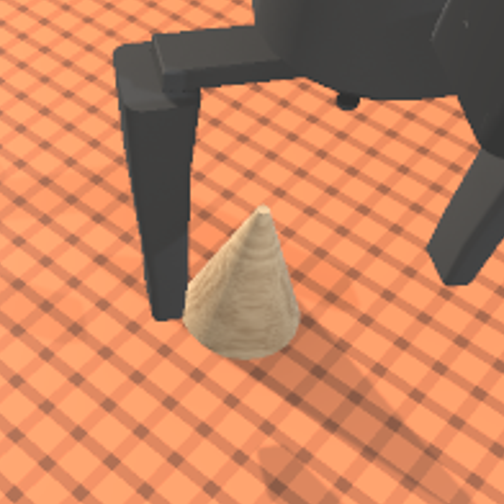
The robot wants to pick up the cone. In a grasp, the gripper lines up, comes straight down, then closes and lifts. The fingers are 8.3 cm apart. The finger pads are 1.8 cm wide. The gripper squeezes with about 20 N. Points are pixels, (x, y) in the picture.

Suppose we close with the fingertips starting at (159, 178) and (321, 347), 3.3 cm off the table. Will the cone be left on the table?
No
